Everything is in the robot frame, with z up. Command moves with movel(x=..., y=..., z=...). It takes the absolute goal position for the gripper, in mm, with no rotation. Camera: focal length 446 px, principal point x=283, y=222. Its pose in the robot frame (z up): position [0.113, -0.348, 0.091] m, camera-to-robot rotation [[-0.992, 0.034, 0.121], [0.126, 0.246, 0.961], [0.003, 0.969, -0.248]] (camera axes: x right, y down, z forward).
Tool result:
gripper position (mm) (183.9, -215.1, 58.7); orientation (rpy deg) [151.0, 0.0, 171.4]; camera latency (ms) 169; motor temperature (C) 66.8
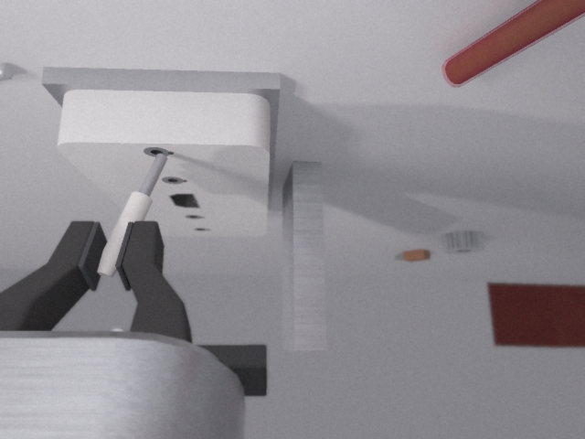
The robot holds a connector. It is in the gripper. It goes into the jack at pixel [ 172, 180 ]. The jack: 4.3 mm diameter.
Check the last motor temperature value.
66.8 C
